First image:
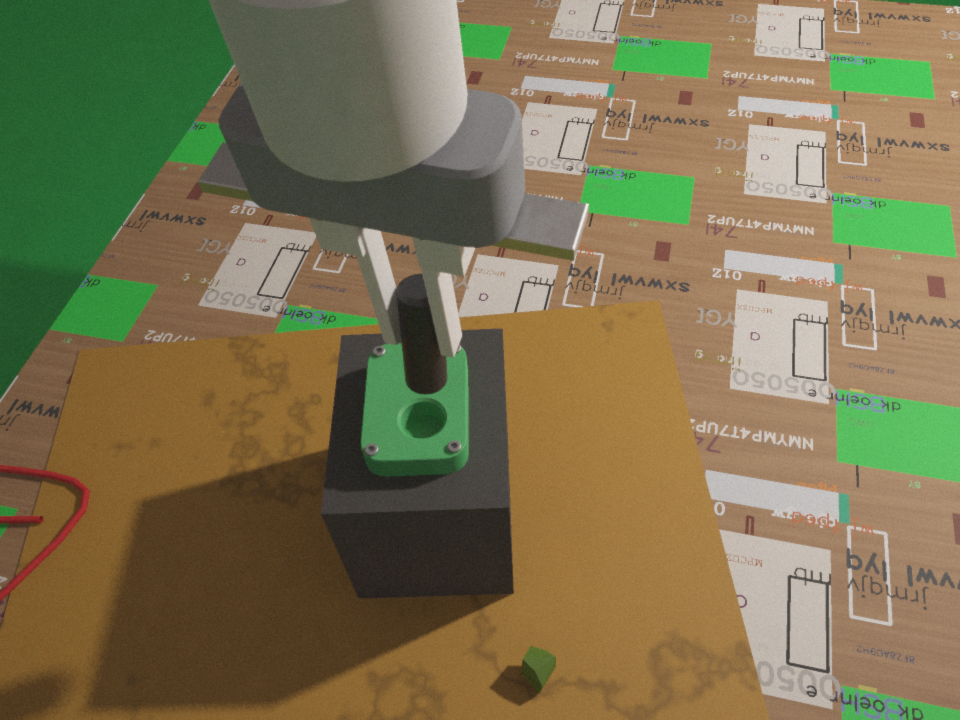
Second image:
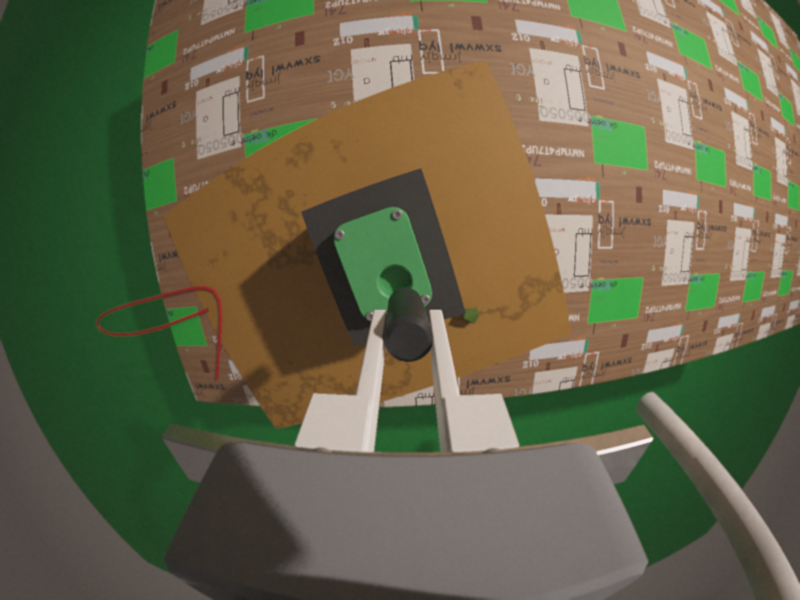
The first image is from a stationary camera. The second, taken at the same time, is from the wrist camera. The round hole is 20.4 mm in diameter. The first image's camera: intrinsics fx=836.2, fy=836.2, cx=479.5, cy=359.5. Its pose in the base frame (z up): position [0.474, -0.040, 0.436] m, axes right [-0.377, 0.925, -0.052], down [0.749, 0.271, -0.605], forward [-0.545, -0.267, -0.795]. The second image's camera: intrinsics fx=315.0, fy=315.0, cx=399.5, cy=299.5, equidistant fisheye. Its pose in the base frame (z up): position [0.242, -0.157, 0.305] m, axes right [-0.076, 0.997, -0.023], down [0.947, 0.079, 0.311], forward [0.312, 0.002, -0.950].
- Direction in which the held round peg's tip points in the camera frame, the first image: [0.00, 0.66, 0.75]

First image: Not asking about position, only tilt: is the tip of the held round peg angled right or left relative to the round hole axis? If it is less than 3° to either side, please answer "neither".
Left
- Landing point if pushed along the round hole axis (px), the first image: (434,425)
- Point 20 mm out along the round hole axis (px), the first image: (417,393)
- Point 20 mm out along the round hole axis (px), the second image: (393,291)
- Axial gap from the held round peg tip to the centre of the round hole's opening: 34.7 mm

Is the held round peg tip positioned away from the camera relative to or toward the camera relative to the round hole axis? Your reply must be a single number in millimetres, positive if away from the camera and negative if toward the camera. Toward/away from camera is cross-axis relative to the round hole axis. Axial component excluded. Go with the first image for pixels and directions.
-5.3
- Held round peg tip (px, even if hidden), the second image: (405,303)
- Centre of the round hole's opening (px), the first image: (422,418)
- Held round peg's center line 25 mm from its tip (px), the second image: (406,316)

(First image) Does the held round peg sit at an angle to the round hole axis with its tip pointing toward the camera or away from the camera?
Toward

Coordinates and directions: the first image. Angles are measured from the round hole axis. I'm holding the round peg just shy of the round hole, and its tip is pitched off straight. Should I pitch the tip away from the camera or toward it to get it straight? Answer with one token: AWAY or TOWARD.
AWAY
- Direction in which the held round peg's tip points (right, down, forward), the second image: [-0.01, -0.23, 0.97]

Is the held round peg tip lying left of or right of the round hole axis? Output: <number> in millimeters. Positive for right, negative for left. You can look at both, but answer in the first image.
4.9

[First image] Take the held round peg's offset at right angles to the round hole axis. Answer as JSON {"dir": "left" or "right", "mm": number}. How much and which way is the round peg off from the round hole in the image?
{"dir": "right", "mm": 4.9}
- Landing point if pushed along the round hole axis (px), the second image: (405,285)
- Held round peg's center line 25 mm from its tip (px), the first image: (423,341)
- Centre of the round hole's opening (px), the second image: (394,282)
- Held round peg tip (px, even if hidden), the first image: (426,381)
